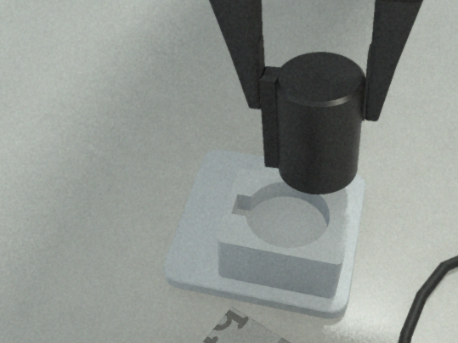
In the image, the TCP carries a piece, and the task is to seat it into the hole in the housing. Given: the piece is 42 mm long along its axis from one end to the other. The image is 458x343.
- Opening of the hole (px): (287, 213)
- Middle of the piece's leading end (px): (317, 168)
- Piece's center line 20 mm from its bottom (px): (318, 127)
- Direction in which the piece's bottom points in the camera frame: [0.07, 0.66, 0.74]

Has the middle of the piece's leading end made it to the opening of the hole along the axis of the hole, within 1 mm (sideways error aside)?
No
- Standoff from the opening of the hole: 10.6 mm
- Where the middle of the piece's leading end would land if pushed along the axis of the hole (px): (315, 186)

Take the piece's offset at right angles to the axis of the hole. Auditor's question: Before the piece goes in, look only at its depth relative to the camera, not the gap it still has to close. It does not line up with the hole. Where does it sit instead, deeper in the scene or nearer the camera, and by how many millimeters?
Deeper in the scene, 14.8 mm

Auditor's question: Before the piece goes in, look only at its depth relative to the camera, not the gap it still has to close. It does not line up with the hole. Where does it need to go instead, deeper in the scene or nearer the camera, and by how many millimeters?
Nearer the camera, 14.8 mm

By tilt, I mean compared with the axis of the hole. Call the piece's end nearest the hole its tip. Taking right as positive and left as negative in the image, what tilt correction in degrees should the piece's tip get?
-4.9°

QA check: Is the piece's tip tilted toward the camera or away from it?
The tip is tilted 2.9° toward the camera.
